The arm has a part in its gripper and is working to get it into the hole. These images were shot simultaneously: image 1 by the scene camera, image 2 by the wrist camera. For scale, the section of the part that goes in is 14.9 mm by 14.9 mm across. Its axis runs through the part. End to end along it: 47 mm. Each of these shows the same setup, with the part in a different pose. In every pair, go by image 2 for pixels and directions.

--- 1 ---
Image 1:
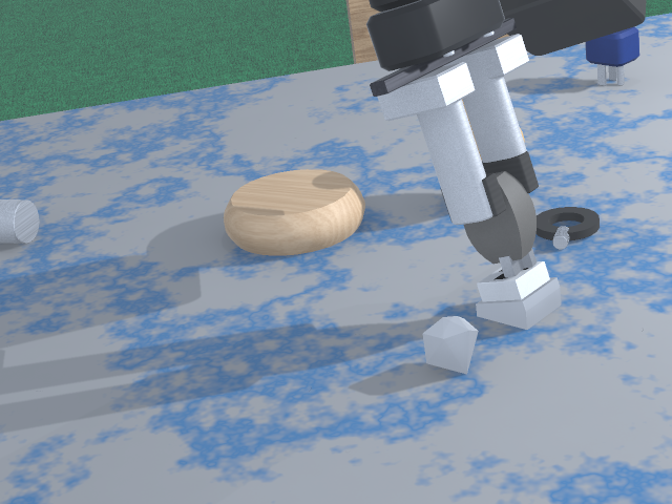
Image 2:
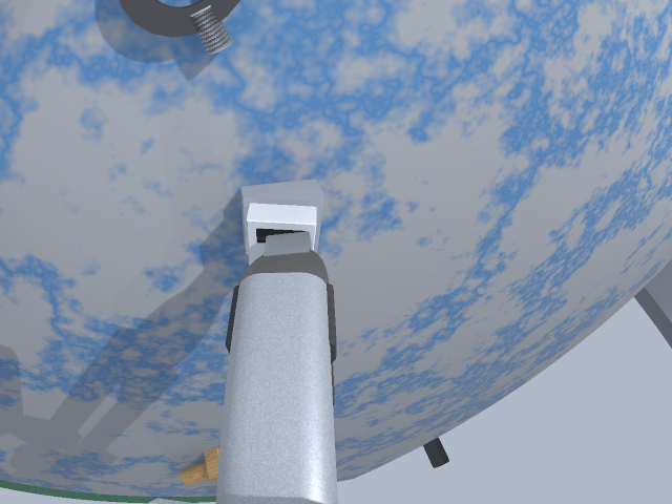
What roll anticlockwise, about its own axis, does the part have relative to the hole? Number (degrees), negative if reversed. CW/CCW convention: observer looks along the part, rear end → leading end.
12.2

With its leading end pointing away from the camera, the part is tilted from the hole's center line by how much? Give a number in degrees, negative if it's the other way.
0.0
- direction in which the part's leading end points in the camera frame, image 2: [-0.05, -0.71, 0.70]

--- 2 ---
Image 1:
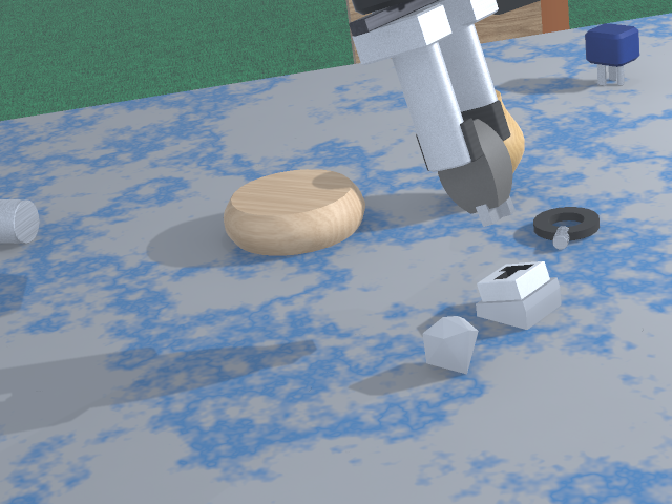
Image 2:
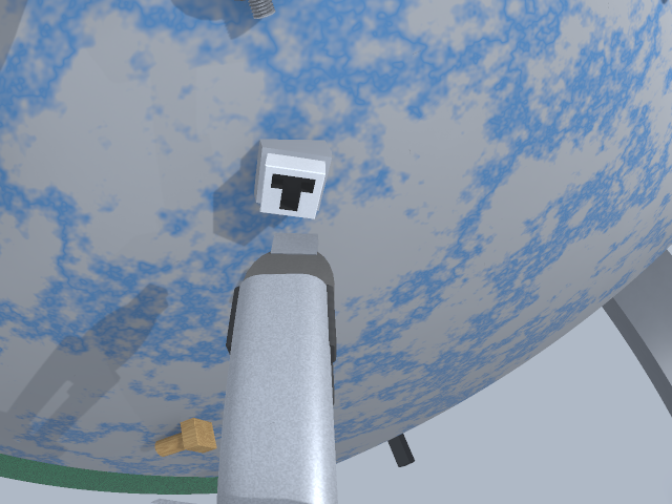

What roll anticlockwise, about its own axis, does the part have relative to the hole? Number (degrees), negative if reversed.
11.5

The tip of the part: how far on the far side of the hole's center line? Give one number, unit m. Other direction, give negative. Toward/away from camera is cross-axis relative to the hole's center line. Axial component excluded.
0.0037
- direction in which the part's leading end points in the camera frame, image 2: [0.02, -0.71, 0.71]

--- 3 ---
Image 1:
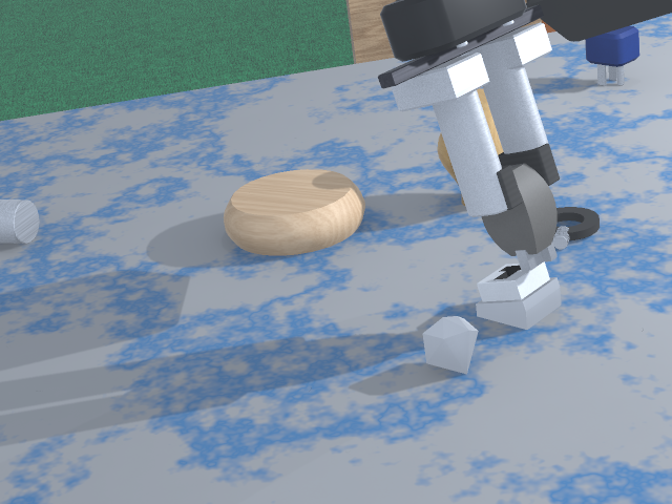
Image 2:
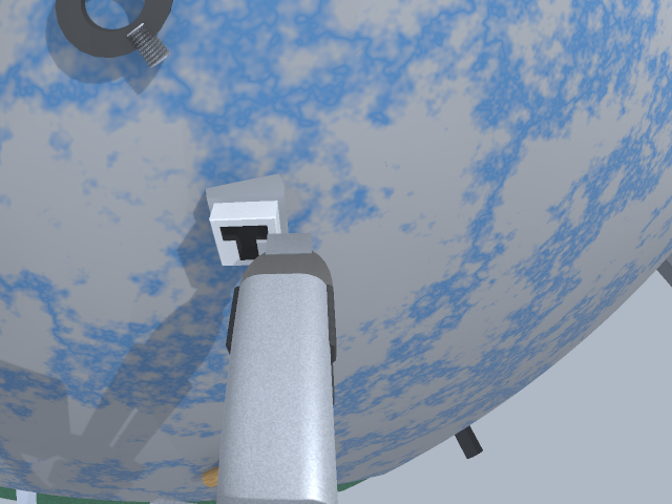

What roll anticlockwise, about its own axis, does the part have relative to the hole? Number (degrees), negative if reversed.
0.0

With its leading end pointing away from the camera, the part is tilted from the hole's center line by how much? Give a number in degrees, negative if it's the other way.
0.0
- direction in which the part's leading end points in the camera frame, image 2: [-0.05, -0.71, 0.70]
